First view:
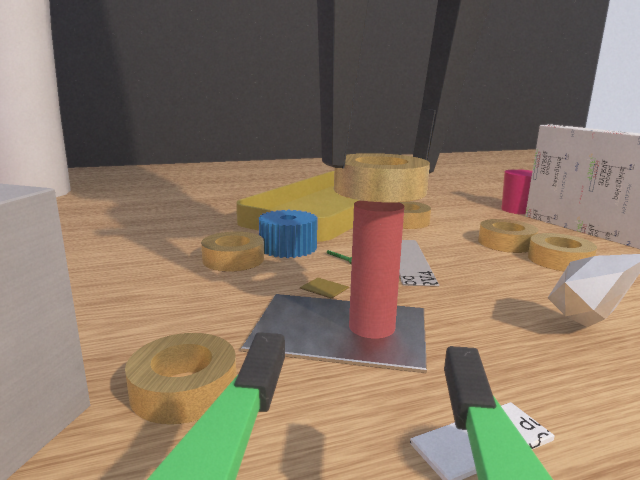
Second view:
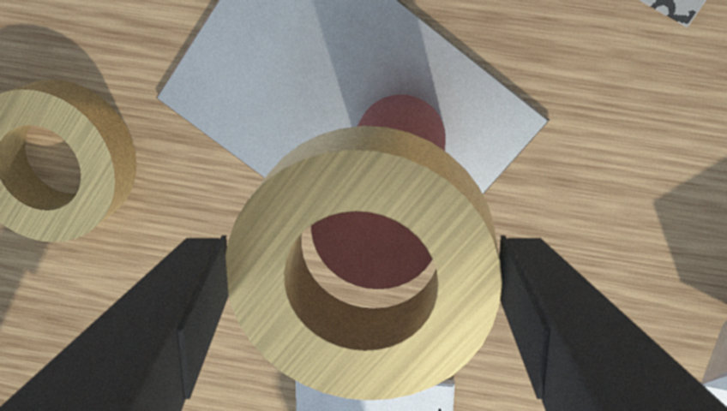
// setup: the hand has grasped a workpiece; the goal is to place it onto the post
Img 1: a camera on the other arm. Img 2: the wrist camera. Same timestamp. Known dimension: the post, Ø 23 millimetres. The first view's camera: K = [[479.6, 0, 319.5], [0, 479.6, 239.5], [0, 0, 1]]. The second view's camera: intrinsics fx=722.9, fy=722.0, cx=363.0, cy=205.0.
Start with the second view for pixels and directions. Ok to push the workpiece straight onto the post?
Yes. It's lined up and straight, so slide it straight on.
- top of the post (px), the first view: [379, 204]
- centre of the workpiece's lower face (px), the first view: [379, 191]
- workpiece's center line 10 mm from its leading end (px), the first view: [381, 169]
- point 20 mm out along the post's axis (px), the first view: [381, 161]
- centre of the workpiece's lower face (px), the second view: [370, 246]
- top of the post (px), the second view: [374, 231]
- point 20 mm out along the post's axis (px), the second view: [360, 281]
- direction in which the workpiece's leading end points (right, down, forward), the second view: [0.12, -0.35, 0.93]
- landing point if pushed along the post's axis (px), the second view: [374, 231]
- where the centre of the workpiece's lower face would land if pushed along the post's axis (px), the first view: [379, 205]
